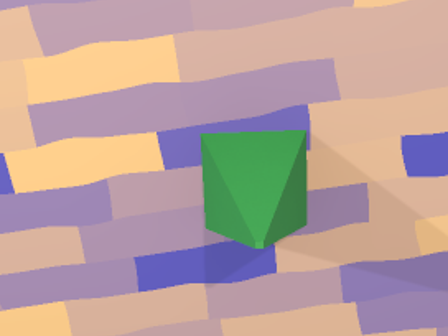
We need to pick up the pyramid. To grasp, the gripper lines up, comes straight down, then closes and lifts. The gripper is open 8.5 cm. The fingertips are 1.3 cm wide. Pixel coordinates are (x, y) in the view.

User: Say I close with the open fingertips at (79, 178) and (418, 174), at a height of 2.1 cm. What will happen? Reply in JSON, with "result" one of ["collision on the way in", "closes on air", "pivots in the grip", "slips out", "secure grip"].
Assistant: {"result": "secure grip"}
